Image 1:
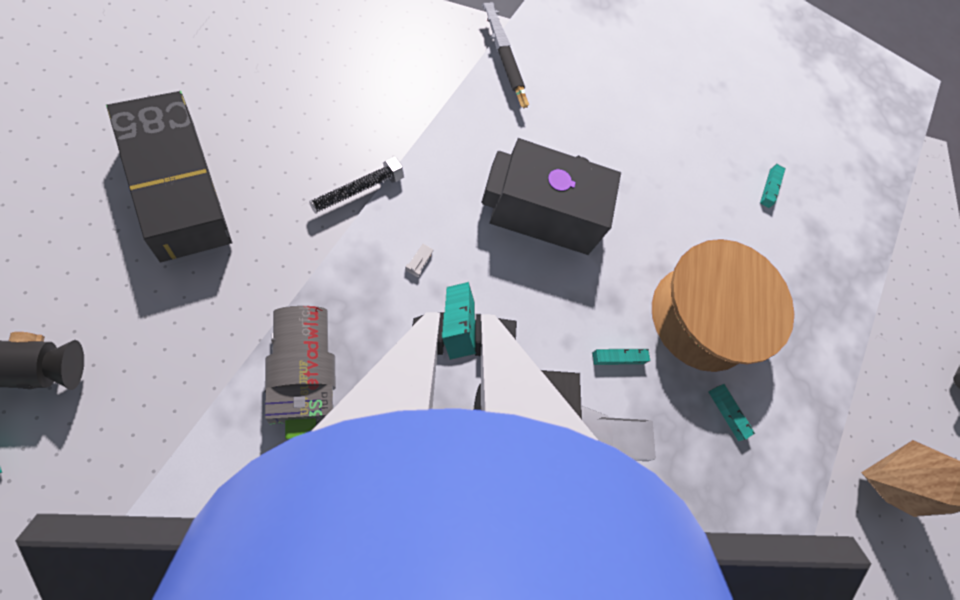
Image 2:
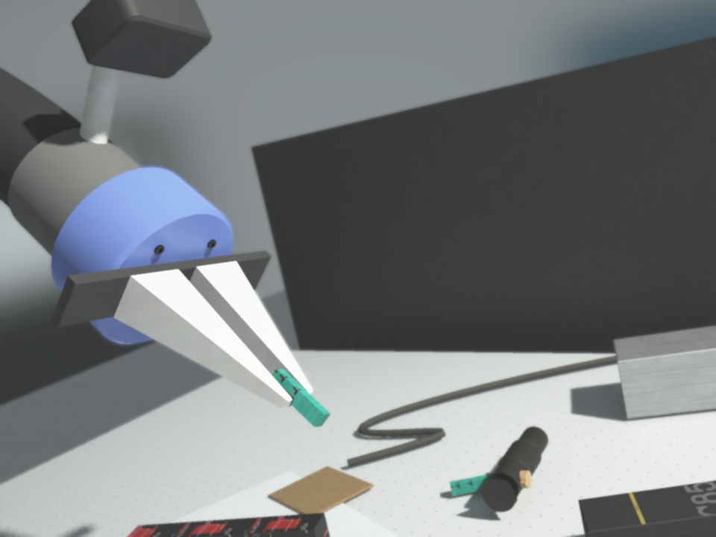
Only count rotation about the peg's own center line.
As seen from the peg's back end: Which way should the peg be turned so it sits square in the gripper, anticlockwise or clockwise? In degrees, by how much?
Clockwise, 17°
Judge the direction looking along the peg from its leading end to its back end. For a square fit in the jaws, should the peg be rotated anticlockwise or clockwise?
Anticlockwise
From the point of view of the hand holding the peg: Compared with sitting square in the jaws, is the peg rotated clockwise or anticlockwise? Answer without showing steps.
Anticlockwise
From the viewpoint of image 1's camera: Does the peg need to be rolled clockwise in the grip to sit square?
Yes
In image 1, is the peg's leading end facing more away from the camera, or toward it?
Away
